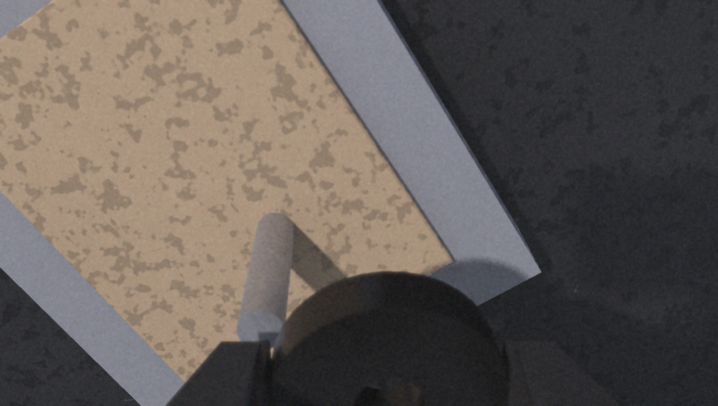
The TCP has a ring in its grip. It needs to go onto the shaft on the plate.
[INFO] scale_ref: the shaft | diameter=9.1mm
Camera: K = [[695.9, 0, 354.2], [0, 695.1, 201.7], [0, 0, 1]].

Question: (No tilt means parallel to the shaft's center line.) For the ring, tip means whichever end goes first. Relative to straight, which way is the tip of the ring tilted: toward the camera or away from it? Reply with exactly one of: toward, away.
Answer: toward
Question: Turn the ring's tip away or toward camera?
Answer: away
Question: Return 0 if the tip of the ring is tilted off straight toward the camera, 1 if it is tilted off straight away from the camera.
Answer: 0
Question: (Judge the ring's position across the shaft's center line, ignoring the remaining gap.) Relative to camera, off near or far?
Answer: Far
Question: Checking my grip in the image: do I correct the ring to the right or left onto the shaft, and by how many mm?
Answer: Left, 23.0 mm
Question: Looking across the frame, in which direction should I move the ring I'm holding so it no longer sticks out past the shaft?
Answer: To the left.
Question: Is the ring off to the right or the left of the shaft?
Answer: It's off to the right.
